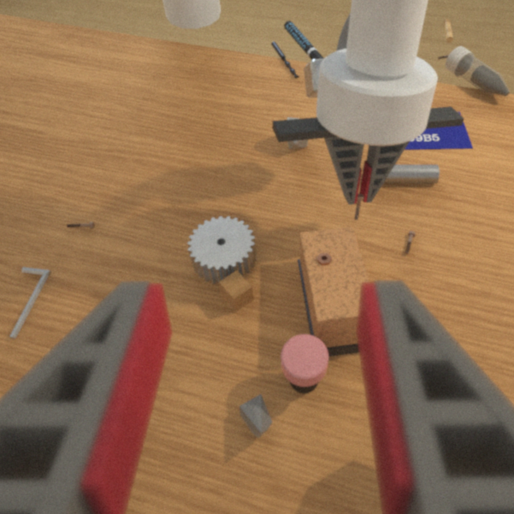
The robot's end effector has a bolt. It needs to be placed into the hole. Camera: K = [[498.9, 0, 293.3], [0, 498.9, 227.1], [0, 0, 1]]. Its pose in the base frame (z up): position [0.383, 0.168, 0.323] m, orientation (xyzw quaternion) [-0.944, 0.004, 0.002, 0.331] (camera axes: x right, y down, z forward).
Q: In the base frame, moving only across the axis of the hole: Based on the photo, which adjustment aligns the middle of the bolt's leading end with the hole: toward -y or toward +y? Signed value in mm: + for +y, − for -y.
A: -37
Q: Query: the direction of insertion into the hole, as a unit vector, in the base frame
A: [0.01, -0.11, -0.99]
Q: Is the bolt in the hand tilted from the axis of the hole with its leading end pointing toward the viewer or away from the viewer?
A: toward
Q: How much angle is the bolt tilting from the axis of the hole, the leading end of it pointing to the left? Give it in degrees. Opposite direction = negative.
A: +3
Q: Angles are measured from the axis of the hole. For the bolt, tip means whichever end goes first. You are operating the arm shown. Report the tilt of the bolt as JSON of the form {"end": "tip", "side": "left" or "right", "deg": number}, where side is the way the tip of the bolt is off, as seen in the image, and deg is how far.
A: {"end": "tip", "side": "left", "deg": 3}
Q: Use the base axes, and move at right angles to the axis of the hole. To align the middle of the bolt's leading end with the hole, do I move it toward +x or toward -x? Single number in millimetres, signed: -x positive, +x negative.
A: +26
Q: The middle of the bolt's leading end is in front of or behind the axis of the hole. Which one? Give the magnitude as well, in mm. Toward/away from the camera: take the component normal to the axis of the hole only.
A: behind, 40 mm
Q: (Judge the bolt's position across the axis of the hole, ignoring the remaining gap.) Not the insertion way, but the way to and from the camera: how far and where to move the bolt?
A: 40 mm closer to the camera
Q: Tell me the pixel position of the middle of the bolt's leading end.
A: (356, 219)
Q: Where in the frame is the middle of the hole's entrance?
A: (324, 258)
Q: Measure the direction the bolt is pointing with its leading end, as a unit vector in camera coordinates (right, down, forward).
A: [-0.05, 0.77, 0.64]
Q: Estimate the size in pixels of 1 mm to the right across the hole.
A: 1.4
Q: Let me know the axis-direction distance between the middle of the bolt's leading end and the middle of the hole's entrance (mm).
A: 1 mm
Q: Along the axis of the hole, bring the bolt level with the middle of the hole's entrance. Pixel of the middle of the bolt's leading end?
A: (356, 220)
